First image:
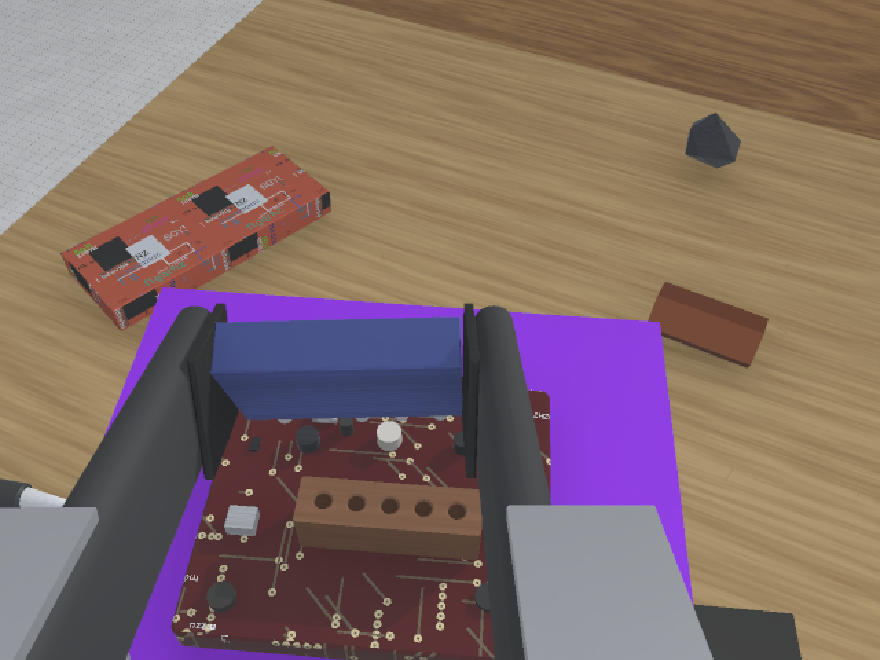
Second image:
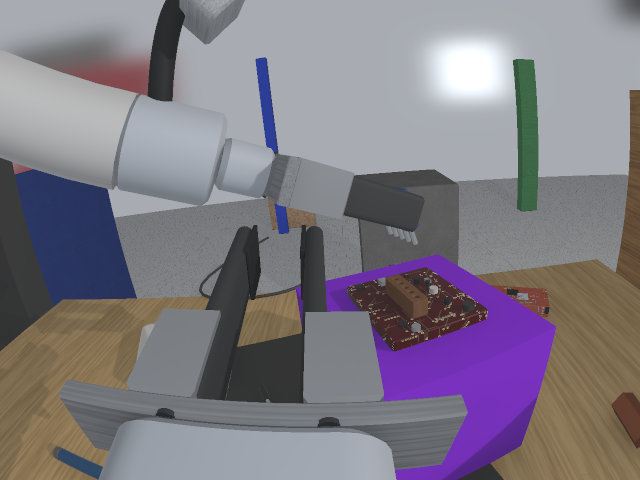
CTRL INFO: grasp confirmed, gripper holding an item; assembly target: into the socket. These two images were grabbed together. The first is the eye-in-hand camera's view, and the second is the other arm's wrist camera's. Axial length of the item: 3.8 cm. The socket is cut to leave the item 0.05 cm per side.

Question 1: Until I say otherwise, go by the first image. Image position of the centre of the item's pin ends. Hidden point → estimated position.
(362, 414)

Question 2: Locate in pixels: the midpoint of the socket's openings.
(389, 505)

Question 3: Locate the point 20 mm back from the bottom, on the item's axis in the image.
(350, 381)

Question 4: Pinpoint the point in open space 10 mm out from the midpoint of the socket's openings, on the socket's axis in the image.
(388, 484)

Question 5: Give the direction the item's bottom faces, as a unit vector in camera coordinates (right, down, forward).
[0.03, 0.39, 0.92]

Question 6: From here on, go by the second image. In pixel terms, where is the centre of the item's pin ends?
(402, 238)

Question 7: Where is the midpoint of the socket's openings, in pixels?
(405, 287)

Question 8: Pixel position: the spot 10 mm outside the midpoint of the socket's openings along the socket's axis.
(405, 274)

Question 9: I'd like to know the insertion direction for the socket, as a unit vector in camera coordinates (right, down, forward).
[0.11, 0.94, 0.32]

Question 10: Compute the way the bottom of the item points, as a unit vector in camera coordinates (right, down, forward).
[0.39, 0.85, 0.35]

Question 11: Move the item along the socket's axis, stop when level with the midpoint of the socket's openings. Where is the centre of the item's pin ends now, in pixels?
(403, 284)

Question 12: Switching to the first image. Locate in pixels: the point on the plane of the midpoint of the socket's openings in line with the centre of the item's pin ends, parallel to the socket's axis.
(370, 499)

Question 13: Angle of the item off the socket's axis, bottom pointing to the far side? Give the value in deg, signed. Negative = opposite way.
16.2

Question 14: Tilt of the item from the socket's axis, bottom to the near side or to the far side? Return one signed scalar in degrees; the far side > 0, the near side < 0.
16.2

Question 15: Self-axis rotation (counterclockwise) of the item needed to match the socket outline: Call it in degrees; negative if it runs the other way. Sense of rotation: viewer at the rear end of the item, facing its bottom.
-5.0

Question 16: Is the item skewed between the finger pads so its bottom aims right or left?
right

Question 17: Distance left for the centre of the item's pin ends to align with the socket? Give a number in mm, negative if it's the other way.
-4

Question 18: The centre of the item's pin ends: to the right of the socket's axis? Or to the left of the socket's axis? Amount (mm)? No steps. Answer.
4 mm left

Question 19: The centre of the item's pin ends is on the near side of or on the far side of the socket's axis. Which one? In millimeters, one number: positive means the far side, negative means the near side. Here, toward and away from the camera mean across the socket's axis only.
2

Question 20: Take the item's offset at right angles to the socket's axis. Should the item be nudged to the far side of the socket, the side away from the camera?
No

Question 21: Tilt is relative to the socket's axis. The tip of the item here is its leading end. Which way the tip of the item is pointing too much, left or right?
It points too much to the right.

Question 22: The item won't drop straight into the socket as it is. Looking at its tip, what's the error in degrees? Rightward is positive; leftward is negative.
+4.5°

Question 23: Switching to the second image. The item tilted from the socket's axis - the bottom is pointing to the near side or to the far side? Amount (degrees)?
6.6 deg to the far side

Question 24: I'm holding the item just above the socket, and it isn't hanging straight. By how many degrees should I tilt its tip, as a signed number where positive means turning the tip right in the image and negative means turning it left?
-15.5°

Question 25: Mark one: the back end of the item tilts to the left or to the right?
left

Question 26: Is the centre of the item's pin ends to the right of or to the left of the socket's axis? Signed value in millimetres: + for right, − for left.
-1
